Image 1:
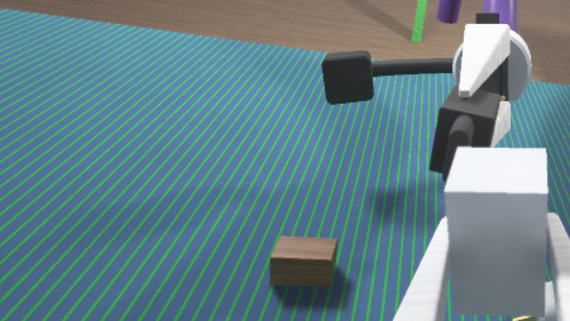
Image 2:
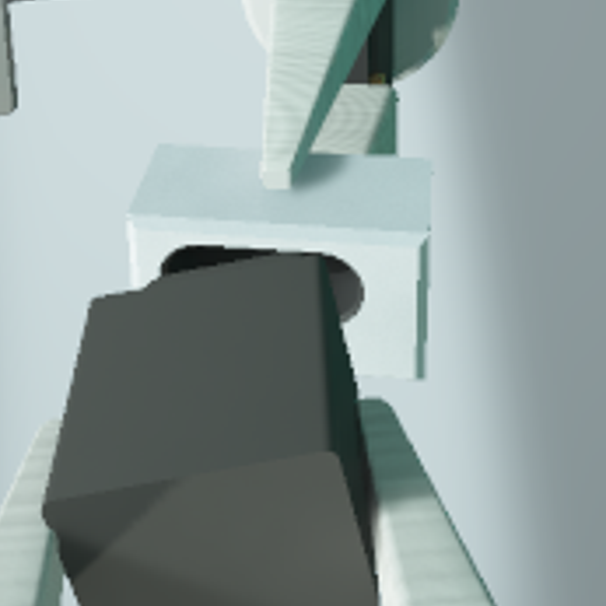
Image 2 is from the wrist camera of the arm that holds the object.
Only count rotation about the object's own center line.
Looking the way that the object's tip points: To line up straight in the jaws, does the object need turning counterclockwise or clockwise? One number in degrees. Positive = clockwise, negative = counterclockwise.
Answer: +12
